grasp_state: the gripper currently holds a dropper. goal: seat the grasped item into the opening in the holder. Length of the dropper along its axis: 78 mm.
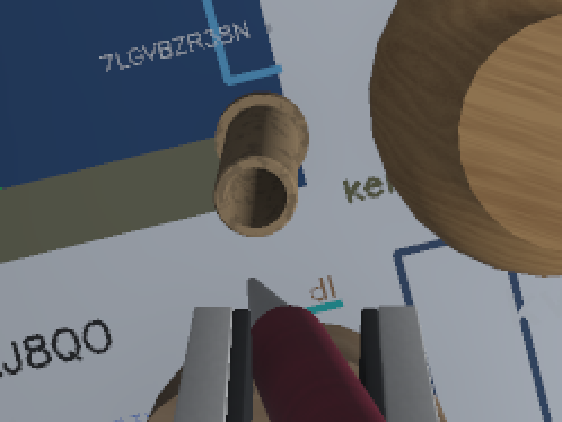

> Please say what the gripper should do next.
Swing the dropper's tail end 10 degrees to the left and 11 degrees further from the camera, pivoting on its tip. Shift the dropper 0.9 mm to the left and 5.8 mm nearer to the camera. Then slide it straight in.

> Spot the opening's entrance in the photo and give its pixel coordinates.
(255, 197)

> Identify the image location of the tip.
(252, 282)

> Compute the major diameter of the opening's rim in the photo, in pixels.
63

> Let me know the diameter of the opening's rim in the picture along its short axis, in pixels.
60

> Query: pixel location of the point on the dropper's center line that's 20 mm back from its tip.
(275, 326)

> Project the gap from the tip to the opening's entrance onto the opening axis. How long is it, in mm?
18.1 mm

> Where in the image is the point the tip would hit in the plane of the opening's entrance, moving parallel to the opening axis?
(257, 231)

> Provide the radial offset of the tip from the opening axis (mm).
5.8

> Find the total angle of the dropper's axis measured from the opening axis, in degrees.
15
